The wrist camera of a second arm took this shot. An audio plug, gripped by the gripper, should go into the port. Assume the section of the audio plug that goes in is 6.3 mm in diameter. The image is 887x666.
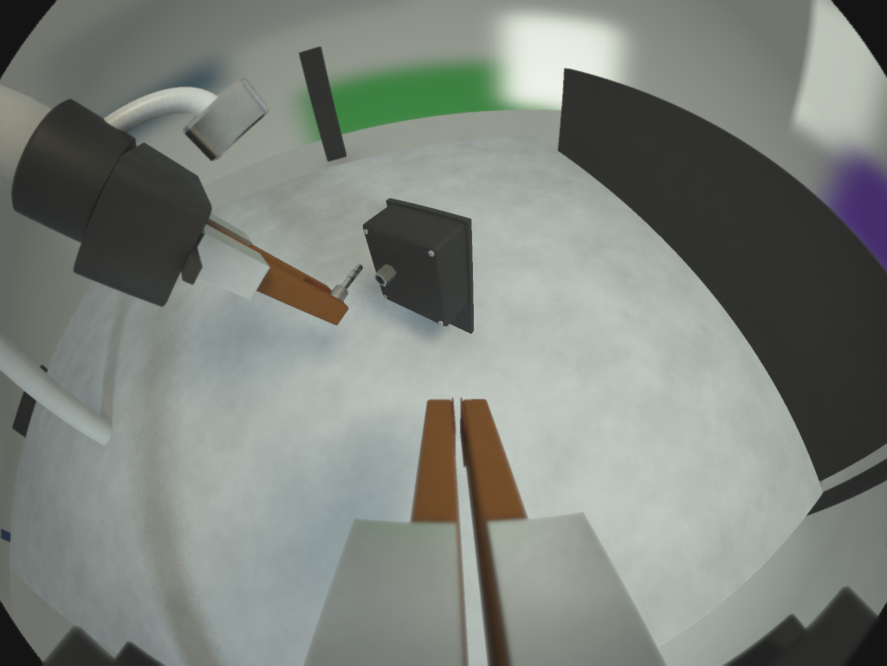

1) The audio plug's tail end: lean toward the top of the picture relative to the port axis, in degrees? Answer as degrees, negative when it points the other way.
-10

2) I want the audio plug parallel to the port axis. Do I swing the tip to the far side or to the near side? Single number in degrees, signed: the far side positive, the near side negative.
-10

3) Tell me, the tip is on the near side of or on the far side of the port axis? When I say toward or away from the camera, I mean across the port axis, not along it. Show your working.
Tip at (360, 265), port at (379, 280)
Gap along the axis ≈ 0.7 mm
Pushed straight in, it lands at (360, 265)
Its miss has a component of 4.6 px to the far side
Scale that way ≈ 0.54 px/mm
Offset = 4.6 / 0.54 = 8.5 mm
Final answer: far side
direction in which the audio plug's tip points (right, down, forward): [0.34, -0.77, 0.54]
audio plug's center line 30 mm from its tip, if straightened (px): (335, 288)
